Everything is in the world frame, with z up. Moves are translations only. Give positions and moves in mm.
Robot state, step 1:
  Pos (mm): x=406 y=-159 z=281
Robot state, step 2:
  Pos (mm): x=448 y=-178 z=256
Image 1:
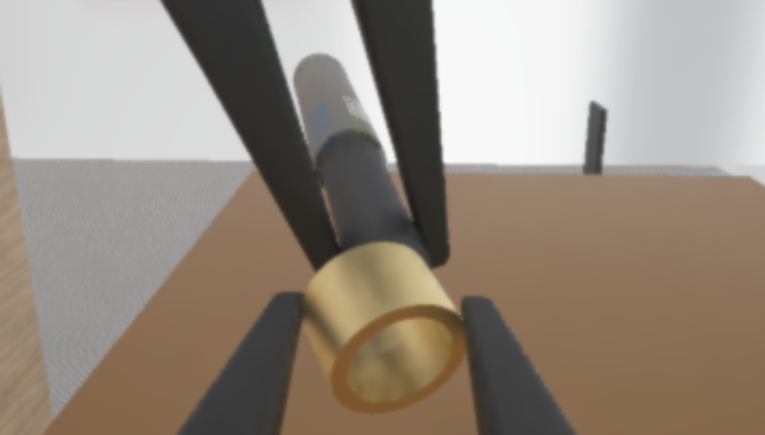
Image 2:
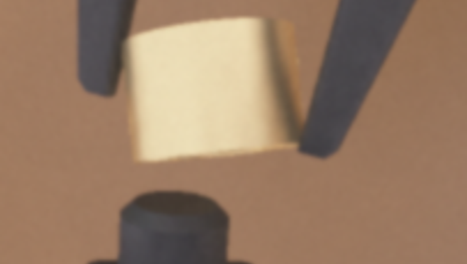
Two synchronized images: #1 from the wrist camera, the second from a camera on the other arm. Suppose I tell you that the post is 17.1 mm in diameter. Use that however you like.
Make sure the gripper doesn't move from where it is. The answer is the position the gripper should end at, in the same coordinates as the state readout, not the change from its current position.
x=448 y=-178 z=256
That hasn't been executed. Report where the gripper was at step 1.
x=406 y=-159 z=281
